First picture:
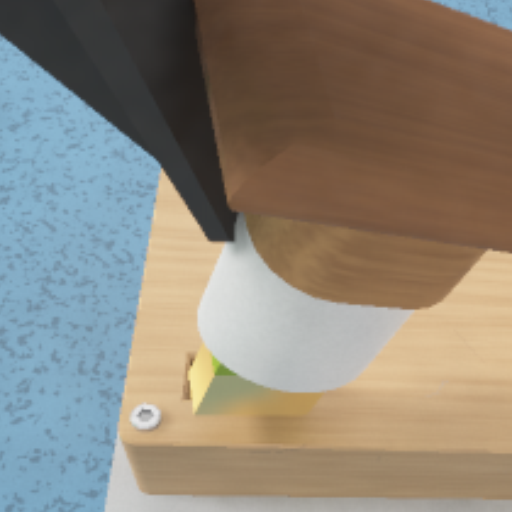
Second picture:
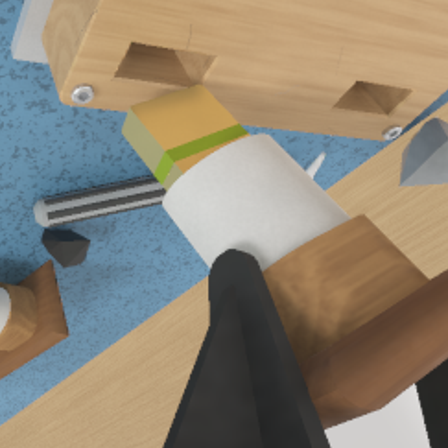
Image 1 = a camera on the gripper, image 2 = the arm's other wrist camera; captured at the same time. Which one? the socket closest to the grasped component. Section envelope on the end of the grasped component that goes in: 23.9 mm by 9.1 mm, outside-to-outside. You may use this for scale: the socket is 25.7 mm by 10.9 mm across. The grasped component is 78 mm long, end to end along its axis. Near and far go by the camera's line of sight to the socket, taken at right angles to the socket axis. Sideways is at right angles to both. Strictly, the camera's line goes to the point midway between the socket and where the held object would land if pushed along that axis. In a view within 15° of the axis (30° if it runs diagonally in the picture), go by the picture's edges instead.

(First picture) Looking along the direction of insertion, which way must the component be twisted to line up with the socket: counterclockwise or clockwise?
clockwise
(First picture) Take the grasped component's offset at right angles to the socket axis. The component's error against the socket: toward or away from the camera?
Toward
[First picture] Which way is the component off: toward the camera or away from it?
Toward the camera, 8 mm.
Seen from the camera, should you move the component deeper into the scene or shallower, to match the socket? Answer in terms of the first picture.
Deeper
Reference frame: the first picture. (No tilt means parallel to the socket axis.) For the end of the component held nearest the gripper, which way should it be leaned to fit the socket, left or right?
left
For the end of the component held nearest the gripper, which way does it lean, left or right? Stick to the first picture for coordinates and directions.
right
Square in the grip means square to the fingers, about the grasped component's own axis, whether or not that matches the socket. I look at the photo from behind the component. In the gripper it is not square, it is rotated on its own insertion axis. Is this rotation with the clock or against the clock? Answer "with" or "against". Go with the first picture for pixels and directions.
against
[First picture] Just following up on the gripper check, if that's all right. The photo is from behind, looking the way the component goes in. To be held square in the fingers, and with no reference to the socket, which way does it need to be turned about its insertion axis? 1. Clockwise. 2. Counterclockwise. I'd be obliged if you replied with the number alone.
1
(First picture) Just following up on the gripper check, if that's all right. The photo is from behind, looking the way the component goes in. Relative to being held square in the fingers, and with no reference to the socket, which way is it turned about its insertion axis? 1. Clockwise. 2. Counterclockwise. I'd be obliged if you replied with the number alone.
2
